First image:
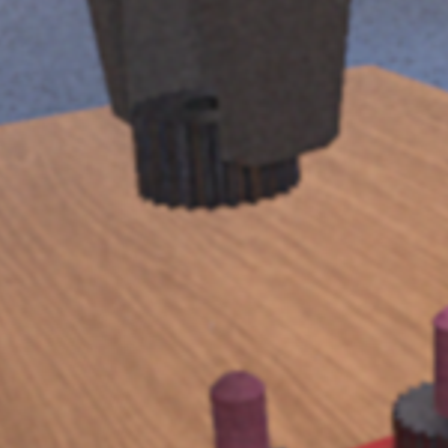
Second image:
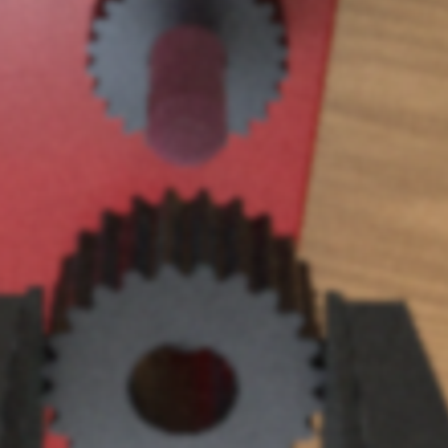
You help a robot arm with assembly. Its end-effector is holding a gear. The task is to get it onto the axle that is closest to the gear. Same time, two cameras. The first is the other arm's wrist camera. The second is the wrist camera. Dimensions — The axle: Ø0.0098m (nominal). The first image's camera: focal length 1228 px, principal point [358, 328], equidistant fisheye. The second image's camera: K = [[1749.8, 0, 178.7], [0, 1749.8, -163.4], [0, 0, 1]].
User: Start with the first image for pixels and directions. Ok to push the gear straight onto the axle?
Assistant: Yes. It's lined up and straight, so push it straight on.
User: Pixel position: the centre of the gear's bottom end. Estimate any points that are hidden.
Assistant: [219, 185]
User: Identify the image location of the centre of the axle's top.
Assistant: [236, 377]
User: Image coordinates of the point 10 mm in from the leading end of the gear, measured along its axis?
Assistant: [214, 124]
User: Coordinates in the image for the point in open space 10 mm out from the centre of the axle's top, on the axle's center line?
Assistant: [231, 324]
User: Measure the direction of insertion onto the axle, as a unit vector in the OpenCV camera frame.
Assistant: [0.04, 0.91, 0.41]
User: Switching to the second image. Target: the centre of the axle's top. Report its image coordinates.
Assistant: [186, 138]
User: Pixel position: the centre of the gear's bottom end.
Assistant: [184, 304]
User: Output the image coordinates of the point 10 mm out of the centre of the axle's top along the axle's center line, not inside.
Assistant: [185, 181]
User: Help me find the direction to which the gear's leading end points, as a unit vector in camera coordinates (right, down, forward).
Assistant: [0.01, -0.32, 0.95]
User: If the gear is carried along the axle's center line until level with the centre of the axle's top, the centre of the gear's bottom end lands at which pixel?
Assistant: [186, 138]
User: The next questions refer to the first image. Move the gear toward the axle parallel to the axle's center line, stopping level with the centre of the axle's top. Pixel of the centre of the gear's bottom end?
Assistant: [235, 377]
